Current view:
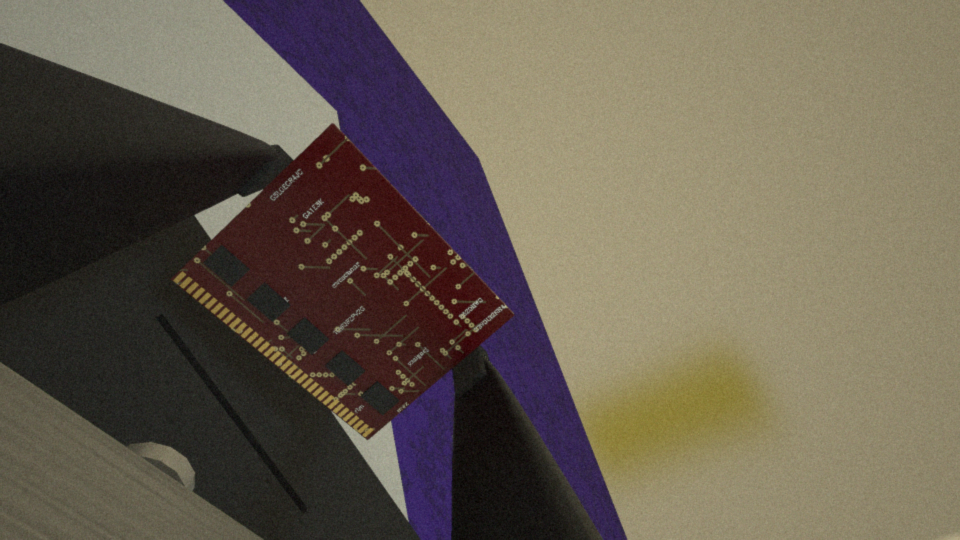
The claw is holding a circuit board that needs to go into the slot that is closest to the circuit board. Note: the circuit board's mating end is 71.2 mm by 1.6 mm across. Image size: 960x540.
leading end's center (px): (277, 365)
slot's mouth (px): (235, 418)
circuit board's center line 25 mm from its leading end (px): (339, 308)
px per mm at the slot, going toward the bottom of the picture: 3.4
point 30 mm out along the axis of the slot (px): (315, 378)
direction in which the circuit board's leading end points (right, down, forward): [-0.75, 0.65, 0.11]
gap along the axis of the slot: 20 mm
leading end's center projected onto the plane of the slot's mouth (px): (226, 391)
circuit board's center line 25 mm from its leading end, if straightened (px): (346, 328)
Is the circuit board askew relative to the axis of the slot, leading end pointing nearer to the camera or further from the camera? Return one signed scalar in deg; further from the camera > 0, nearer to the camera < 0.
-7
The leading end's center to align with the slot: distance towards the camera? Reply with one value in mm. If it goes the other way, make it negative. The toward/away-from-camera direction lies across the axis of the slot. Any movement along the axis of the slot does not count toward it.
1
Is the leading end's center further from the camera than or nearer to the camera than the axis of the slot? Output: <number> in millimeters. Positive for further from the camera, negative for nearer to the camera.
1
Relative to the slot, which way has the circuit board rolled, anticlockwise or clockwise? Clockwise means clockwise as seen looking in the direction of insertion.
anticlockwise
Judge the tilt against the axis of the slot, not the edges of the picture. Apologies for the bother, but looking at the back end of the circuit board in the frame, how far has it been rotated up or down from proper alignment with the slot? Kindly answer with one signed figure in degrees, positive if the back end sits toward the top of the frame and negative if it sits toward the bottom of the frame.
+14°
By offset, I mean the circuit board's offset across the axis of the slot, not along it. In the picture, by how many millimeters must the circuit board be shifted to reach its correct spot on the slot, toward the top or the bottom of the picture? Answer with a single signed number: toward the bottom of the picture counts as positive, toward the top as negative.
+8 mm
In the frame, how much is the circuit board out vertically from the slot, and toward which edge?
8 mm, toward the top edge
